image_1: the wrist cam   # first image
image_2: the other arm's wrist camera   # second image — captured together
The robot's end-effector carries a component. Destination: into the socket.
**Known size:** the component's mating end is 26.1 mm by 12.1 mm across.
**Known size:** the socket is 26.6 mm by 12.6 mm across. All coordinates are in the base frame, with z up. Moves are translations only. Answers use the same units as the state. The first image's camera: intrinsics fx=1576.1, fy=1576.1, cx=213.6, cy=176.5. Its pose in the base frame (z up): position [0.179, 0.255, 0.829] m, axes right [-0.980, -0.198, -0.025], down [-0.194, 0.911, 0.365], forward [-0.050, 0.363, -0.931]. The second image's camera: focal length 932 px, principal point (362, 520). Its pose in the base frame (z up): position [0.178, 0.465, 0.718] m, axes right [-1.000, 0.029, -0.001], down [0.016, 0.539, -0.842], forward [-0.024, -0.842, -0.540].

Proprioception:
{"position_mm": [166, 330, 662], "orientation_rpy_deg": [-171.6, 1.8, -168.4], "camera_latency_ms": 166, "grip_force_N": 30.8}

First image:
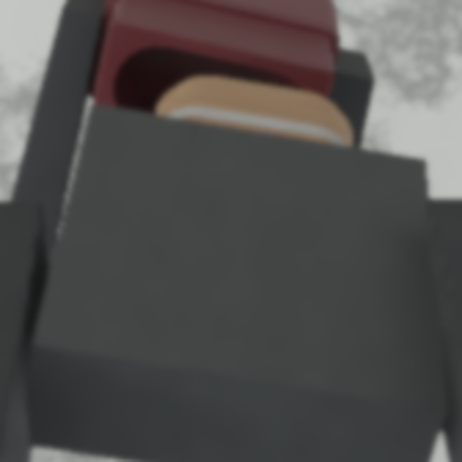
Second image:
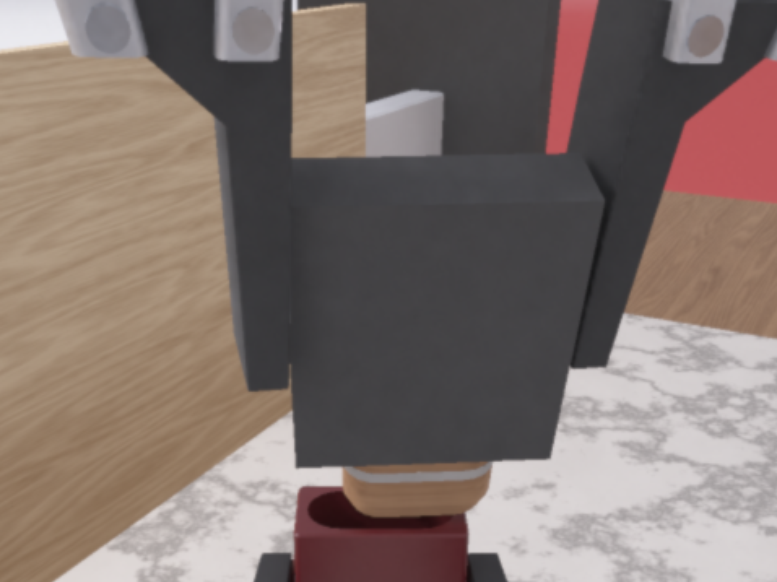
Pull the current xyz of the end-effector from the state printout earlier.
[166, 330, 662]
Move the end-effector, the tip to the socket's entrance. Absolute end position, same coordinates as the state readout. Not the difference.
[172, 330, 659]
